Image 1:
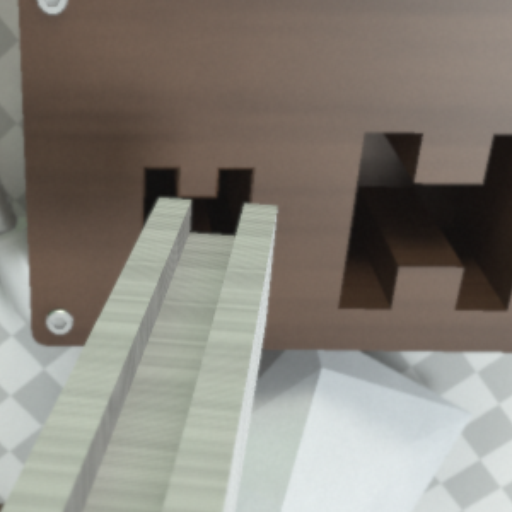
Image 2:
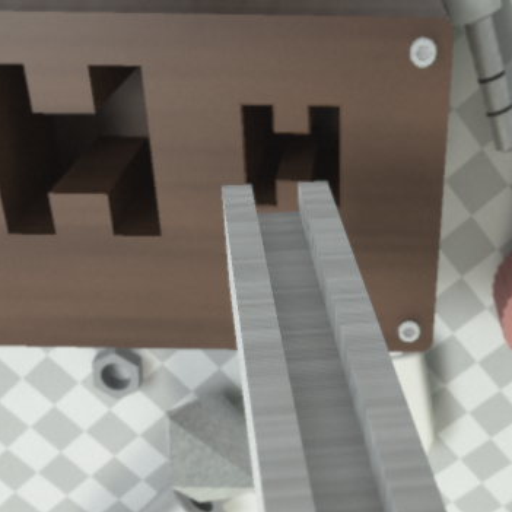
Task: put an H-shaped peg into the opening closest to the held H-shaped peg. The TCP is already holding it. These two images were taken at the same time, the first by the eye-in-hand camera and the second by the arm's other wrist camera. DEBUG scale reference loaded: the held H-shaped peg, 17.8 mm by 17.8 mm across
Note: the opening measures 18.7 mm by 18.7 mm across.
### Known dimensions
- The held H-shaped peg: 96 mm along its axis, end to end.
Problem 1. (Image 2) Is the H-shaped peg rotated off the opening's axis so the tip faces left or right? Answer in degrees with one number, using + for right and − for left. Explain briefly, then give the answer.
Tip at [276, 233]
50 mm back along its center line: [310, 382]
If it were straight, that would be at [248, 364]
The difference has a component of 65.2 px right
At about 7.48 px/mm, that's 65.2 / 7.48 = 8.7 mm
Its tail end leans asin(8.7 / 50) = 10° that way, so its tip points left
Answer: -10

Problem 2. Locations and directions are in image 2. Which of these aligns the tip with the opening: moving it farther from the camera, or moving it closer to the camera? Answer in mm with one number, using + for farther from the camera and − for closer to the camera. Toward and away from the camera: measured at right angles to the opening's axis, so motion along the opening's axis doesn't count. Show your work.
Image 2: tip at [276, 233], opening at [292, 157]
Image 1: tip at [214, 259], opening at [195, 222]
Let g be the gap along the axis, d the offset away from image 2's camera, and s the offset to the right in image 2
s ≈ 0.1 mm
In image 2 it looks 12.7 mm out along the axis: 0.27 g + 0.96 d = 12.7
In image 1 it looks 5.8 mm out along the axis: 0.35 g - 0.84 d - 0.41 s = 5.8
Solving: g = 28.9 mm, d = 5.1 mm
Answer: -5.1

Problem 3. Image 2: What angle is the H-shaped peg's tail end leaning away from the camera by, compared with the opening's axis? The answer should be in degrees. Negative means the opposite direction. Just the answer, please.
1

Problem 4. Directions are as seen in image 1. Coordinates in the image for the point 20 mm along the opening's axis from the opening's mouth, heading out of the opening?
[201, 266]

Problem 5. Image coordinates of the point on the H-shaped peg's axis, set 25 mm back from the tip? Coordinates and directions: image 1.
[196, 318]

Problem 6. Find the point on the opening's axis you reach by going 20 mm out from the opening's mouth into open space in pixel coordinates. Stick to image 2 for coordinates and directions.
[285, 189]

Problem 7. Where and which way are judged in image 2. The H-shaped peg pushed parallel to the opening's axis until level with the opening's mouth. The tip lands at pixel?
[287, 183]

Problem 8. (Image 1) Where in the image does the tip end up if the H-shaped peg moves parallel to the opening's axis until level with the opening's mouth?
[203, 195]

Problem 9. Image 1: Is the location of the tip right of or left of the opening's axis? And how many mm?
2.1 mm right

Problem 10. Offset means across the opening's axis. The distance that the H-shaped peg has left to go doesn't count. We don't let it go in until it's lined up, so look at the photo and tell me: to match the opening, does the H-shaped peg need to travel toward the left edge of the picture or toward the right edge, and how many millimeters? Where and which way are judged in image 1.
Toward the left edge, 2.1 mm
